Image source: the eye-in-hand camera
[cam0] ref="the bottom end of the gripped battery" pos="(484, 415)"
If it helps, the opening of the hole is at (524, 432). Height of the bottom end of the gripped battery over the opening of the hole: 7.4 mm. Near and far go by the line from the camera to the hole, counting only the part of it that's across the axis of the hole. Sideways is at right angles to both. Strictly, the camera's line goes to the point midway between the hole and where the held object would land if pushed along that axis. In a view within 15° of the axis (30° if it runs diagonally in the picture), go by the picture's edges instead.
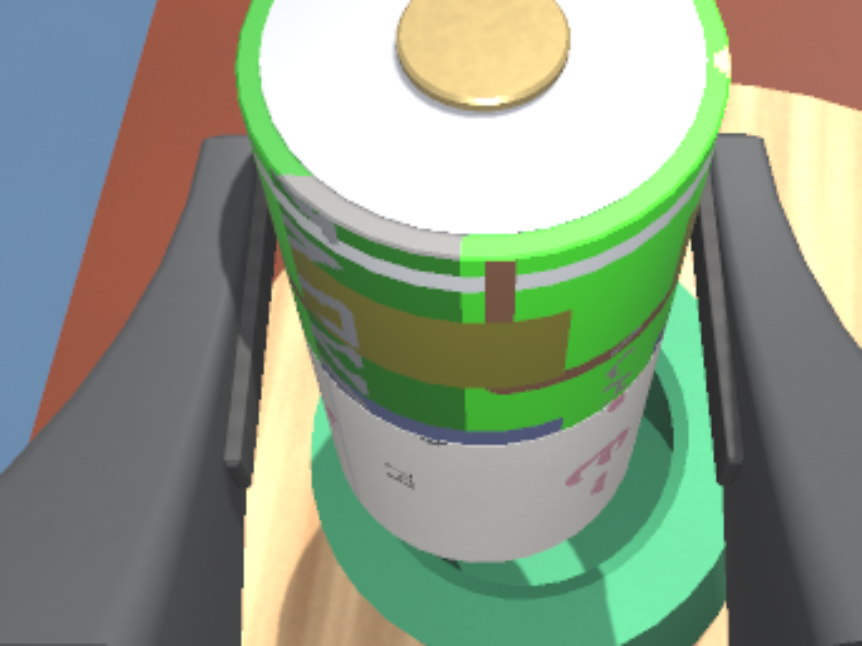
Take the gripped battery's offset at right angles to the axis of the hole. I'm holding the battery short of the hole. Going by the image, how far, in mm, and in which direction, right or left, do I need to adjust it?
2.9 mm, right
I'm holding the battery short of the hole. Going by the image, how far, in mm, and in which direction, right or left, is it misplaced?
2.9 mm, left
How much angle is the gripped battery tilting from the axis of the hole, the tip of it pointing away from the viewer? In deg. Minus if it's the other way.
0
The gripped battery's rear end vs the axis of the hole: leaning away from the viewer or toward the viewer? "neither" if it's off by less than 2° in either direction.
neither
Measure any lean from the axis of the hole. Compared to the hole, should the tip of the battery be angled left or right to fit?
Right.
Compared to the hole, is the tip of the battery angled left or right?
Left.
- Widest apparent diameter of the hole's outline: 294 px
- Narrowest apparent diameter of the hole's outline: 280 px
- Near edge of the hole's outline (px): (599, 560)
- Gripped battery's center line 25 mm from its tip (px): (484, 305)
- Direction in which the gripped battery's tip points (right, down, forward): [-0.01, 0.52, 0.86]
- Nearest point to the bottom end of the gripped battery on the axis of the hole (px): (513, 413)
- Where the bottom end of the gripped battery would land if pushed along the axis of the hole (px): (496, 434)
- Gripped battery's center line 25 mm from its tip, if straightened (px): (434, 334)
